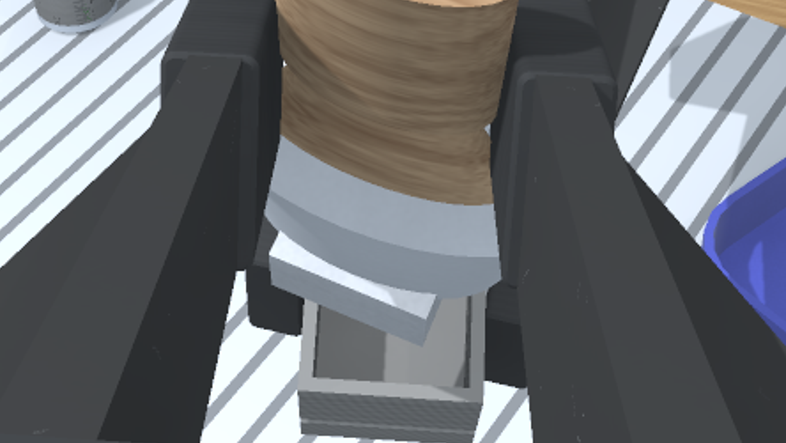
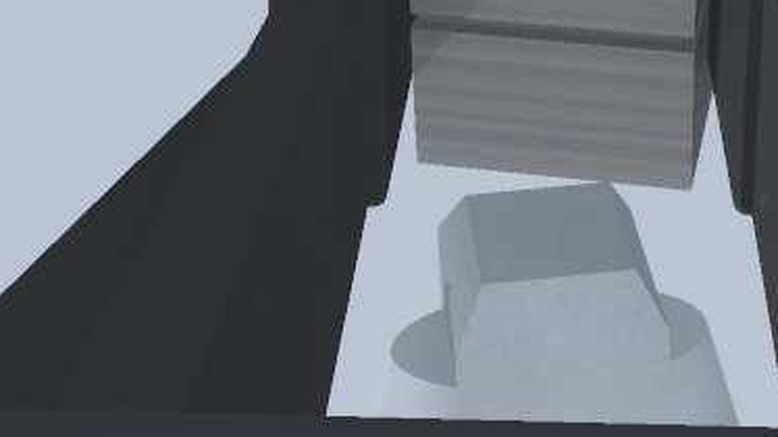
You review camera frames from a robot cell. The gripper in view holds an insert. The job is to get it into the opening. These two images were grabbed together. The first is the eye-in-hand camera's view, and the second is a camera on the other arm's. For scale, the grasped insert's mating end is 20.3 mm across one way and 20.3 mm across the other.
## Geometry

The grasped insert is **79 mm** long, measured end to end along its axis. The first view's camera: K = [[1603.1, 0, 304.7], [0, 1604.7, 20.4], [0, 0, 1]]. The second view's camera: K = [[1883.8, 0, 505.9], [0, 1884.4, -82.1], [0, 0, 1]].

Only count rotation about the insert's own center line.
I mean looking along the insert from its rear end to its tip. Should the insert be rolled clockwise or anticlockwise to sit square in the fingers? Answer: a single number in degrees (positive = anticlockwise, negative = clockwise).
19
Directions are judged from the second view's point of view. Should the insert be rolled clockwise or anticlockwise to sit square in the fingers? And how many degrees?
19° clockwise
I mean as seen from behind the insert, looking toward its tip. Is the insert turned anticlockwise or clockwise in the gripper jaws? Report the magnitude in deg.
19° clockwise
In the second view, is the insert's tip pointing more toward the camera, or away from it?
Toward
